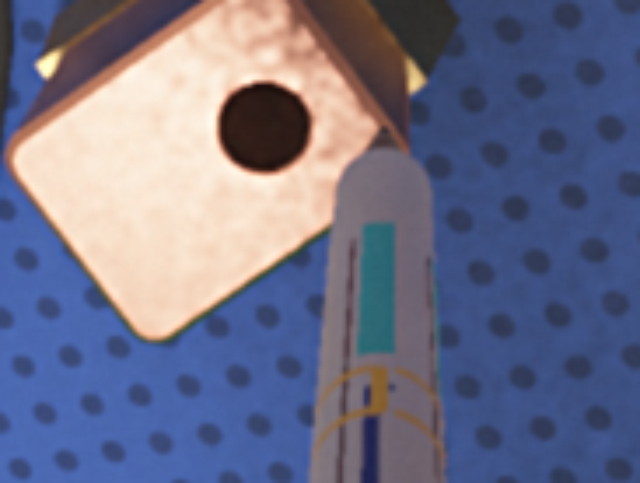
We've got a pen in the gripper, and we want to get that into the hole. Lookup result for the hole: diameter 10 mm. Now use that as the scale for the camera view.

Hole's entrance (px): (264, 128)
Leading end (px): (384, 129)
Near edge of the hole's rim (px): (269, 83)
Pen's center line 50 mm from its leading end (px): (380, 310)
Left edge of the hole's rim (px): (218, 123)
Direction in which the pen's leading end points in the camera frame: [0.00, -0.13, 0.99]
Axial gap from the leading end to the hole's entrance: 0.2 mm
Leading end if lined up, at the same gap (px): (264, 128)
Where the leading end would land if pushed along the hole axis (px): (384, 129)
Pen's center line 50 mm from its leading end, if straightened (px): (380, 310)
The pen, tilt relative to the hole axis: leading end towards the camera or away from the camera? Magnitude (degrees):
0°
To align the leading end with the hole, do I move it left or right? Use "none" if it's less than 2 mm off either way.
Left
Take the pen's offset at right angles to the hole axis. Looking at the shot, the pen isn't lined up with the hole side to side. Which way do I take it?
Left
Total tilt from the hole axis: 0°
